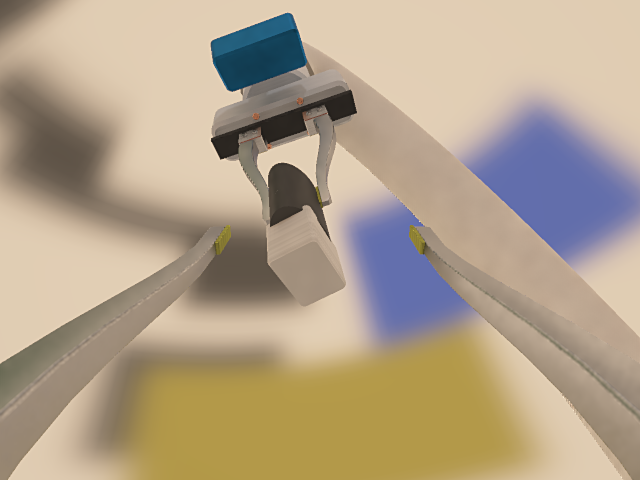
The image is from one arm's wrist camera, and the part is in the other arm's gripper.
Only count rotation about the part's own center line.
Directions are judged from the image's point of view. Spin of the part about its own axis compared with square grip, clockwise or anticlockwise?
anticlockwise
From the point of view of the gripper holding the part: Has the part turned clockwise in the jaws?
yes
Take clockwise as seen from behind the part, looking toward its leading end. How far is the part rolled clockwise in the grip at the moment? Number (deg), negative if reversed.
10.3
